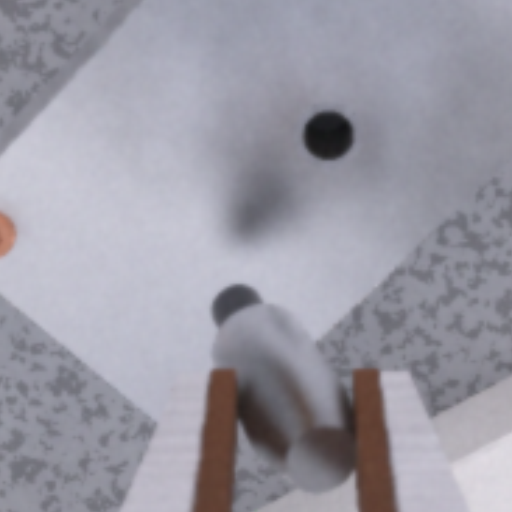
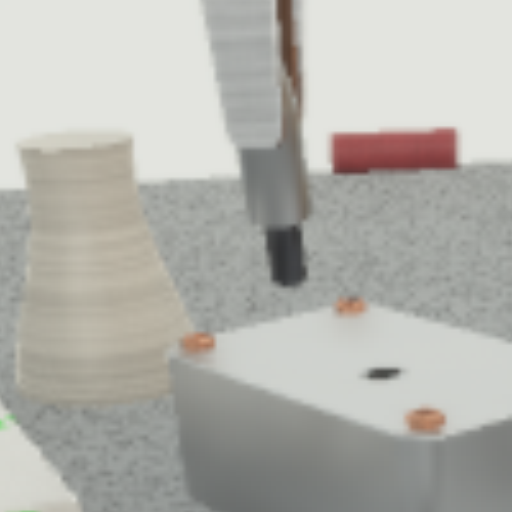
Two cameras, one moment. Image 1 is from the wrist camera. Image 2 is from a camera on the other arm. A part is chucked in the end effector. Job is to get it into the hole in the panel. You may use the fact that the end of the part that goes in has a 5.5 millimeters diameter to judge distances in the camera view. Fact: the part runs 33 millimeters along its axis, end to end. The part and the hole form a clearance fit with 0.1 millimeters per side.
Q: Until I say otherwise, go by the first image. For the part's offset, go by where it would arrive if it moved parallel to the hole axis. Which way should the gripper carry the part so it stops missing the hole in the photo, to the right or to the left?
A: It should carry it to the right.
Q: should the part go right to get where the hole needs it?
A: yes
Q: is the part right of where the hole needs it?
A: no
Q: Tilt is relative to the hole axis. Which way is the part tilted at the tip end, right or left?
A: Left
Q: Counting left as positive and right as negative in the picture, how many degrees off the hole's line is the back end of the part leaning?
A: -15°
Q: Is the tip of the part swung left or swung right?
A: It's swung left.
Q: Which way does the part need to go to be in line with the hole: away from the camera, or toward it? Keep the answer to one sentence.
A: It needs to go toward the camera.
